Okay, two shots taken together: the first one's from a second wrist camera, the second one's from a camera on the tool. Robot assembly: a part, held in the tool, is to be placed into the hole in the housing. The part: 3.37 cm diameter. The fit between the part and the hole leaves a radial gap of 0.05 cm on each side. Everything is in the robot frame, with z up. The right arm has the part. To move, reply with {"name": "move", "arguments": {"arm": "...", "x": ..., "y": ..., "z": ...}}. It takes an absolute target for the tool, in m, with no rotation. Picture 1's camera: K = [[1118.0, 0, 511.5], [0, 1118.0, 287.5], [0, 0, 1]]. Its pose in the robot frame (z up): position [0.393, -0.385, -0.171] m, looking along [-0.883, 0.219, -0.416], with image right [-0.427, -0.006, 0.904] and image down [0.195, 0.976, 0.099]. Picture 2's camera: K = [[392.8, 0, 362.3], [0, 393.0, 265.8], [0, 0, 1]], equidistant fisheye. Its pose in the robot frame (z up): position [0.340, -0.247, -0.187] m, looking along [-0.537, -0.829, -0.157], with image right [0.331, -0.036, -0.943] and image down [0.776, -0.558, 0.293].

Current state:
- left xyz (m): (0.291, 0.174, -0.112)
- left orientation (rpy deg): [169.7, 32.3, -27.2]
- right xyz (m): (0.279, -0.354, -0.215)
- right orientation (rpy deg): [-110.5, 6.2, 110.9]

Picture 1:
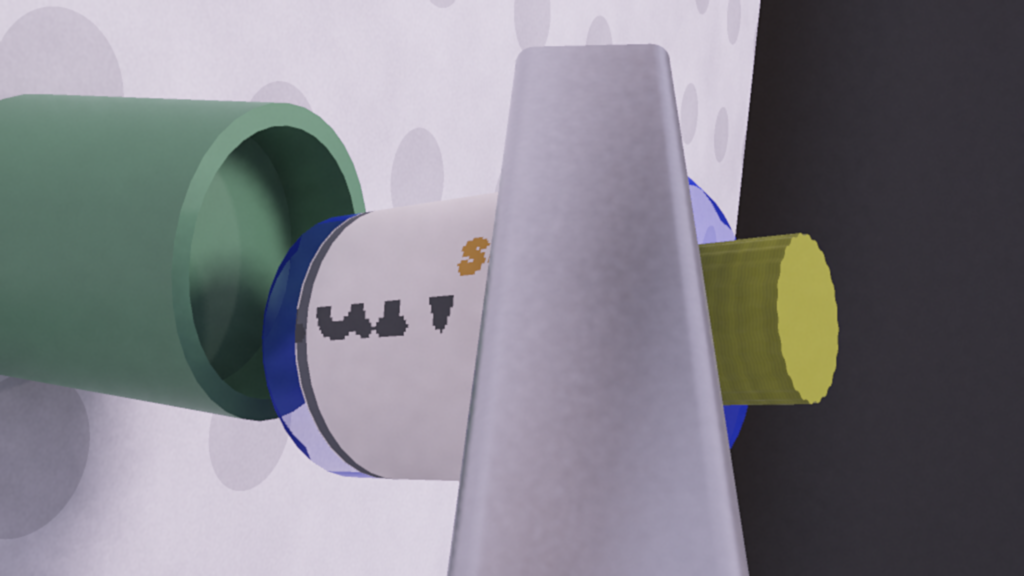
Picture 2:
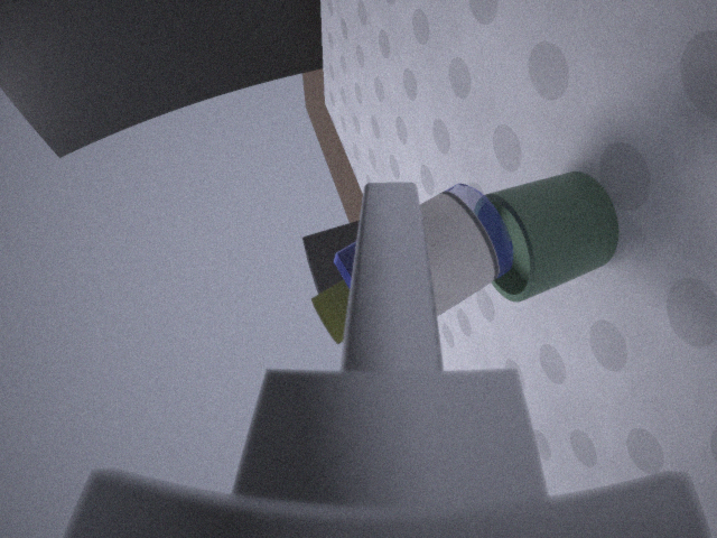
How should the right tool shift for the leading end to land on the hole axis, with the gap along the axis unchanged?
{"name": "move", "arguments": {"arm": "right", "x": 0.283, "y": -0.365, "z": -0.215}}
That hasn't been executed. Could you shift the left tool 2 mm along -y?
{"name": "move", "arguments": {"arm": "left", "x": 0.291, "y": 0.172, "z": -0.112}}
